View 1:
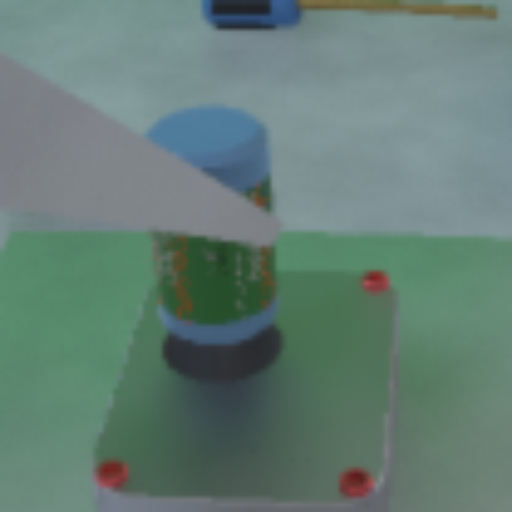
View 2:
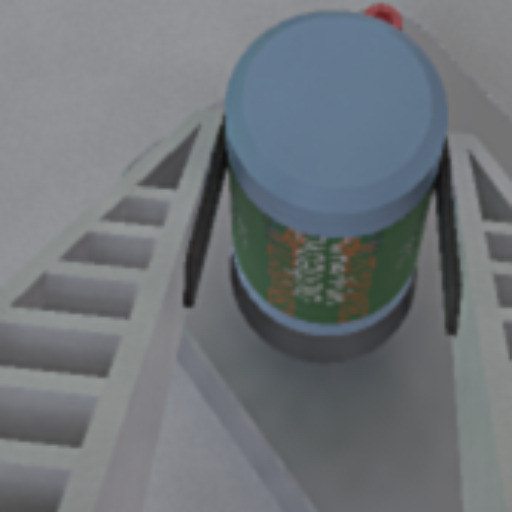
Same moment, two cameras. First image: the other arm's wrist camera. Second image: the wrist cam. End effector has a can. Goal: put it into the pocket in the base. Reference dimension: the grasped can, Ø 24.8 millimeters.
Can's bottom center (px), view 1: (220, 316)
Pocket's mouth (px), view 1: (222, 344)
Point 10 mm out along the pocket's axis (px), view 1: (218, 306)
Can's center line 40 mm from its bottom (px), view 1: (205, 148)
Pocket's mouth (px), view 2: (323, 267)
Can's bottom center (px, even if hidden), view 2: (324, 248)
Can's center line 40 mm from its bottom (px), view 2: (335, 116)
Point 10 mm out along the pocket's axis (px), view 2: (325, 241)
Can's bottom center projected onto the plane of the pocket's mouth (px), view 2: (323, 267)
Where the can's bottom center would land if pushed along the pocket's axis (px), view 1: (222, 344)
